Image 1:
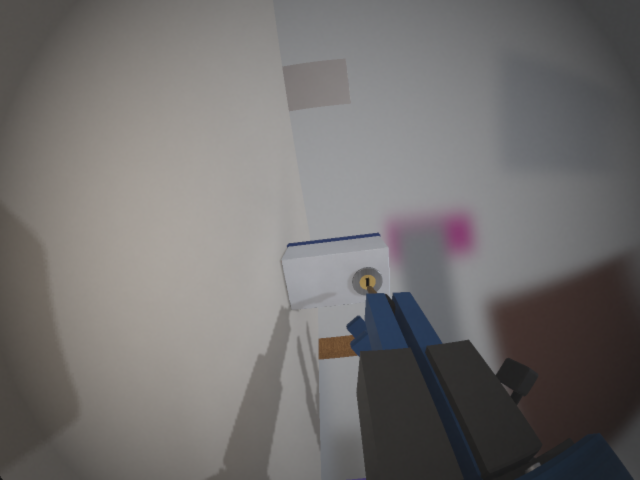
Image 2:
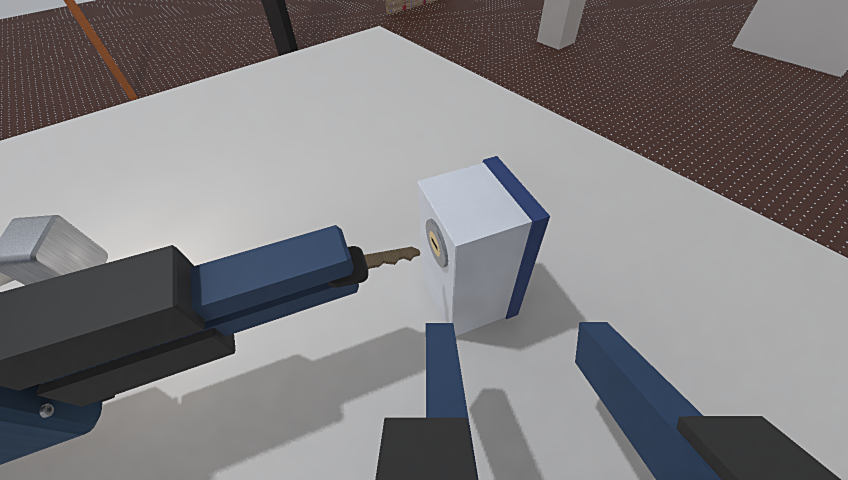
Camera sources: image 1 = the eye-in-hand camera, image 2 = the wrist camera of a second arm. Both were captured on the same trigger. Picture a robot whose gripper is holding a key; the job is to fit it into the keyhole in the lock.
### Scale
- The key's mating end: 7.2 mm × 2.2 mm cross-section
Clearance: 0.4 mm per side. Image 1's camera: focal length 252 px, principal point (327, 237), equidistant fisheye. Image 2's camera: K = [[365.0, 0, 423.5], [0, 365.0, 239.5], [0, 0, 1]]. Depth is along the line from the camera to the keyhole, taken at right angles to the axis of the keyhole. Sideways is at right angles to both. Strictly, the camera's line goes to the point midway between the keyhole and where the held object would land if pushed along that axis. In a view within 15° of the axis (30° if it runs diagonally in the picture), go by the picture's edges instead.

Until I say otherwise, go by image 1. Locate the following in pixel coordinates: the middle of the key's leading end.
(368, 288)
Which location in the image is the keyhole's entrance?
(367, 282)
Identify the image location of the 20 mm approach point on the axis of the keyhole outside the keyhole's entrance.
(371, 293)
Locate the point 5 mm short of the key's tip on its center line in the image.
(370, 291)
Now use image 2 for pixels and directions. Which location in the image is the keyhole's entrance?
(434, 243)
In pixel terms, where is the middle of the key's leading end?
(419, 252)
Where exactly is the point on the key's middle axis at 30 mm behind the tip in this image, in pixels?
(358, 263)
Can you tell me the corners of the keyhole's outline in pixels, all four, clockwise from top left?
(431, 236), (437, 247), (437, 251), (431, 240)
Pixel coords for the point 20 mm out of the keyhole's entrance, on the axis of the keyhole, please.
(396, 256)
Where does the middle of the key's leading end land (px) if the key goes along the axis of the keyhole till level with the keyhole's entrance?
(435, 247)
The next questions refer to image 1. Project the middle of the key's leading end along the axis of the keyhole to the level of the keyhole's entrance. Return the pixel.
(366, 283)
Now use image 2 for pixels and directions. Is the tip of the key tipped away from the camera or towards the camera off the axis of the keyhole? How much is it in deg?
Away, 9°
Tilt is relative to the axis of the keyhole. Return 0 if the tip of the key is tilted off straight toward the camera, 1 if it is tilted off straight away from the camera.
1
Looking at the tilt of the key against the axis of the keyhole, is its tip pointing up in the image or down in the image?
Down
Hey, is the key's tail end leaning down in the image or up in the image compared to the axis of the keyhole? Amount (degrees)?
Up, 7°
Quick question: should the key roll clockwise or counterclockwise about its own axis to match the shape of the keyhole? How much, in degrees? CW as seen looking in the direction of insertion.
Hard to tell from this view: somewhere between 1° clockwise and 27° counterclockwise. A closer look or another angle would help.
